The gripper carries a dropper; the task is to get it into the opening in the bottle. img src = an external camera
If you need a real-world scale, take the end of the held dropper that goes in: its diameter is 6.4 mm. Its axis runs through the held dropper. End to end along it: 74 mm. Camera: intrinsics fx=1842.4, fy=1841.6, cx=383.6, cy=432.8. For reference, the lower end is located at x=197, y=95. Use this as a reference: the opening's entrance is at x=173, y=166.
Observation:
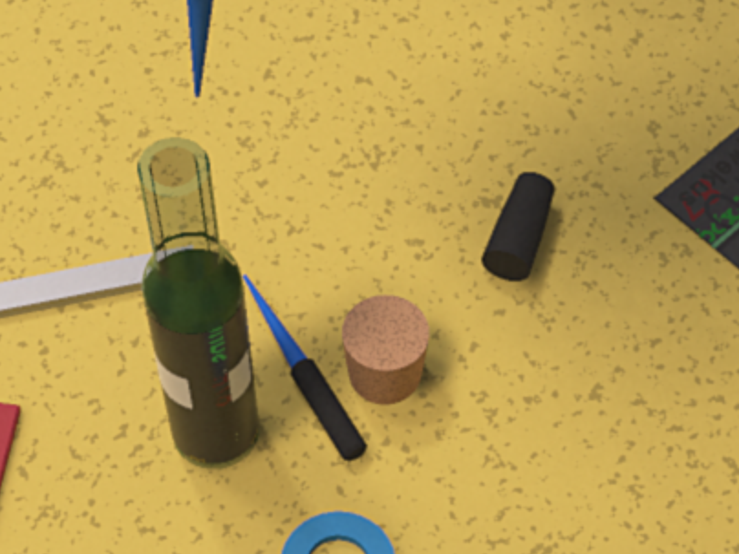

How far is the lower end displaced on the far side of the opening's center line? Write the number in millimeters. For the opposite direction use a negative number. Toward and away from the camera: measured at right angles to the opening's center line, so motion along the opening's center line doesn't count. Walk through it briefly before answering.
Lower end at x=197, y=95, opening at x=173, y=166
Gap along the axis ≈ 38.1 mm
Pushed straight in, it lands at x=210, y=192
Its miss has a component of 30.3 px closer to the camera
Scale that way ≈ 3.37 px/mm
Offset = 30.3 / 3.37 = 9.0 mm
Answer: -9.0
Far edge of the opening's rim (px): x=170, y=146
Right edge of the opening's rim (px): x=198, y=163
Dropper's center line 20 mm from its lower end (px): x=199, y=38
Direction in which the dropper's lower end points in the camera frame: [-0.11, 0.45, 0.88]
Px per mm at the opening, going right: 4.1
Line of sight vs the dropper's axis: 37°
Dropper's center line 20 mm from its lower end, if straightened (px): x=189, y=37
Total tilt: 6°
